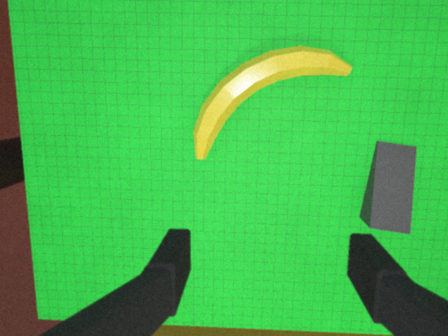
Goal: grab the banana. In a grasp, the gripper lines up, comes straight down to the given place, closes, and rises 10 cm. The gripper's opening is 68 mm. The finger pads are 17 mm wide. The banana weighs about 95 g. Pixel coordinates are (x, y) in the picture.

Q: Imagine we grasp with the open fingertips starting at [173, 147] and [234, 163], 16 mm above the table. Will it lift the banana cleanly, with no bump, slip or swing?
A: No.
